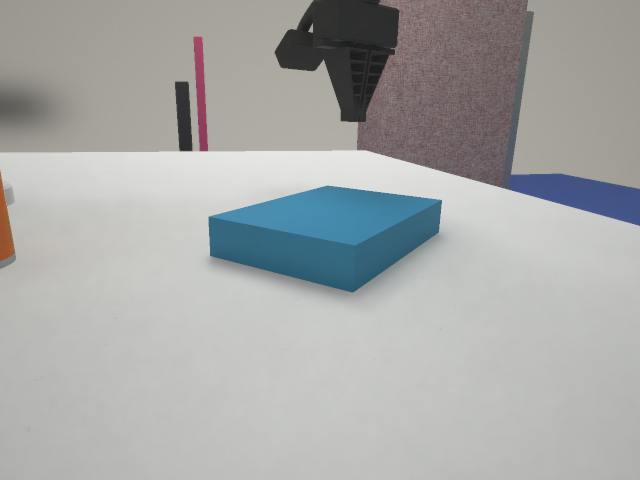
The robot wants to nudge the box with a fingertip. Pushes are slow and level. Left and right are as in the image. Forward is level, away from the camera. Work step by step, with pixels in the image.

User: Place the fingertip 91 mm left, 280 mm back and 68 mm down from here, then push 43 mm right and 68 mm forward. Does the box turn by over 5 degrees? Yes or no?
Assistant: Center of mass: (336, 225)
Path: (219, 262) to (302, 230)
Looking along the push, its line passes 1 mm right of the center of mass.
That leaves almost no lever to turn it.
Answer: No
